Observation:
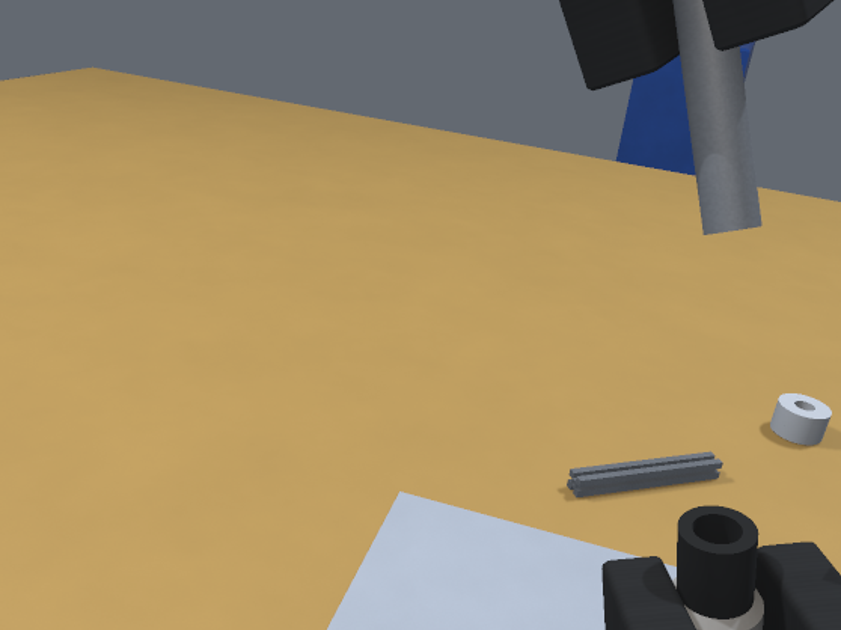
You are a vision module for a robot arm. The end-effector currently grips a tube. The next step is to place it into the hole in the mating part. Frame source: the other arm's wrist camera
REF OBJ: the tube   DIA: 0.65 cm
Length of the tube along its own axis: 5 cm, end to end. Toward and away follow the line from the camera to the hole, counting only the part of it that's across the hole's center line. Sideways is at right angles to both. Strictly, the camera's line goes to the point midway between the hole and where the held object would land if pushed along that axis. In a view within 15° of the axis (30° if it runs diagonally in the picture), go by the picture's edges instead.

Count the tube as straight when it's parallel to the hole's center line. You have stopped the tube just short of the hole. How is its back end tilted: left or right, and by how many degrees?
Left, 9°

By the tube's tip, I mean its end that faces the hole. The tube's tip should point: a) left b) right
a

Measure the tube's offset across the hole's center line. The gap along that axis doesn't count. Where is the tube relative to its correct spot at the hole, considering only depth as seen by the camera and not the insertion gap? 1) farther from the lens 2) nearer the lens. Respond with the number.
2

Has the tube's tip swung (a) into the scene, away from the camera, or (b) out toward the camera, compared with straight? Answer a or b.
b

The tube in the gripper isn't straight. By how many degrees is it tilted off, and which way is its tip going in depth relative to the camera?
19°, tip toward the camera
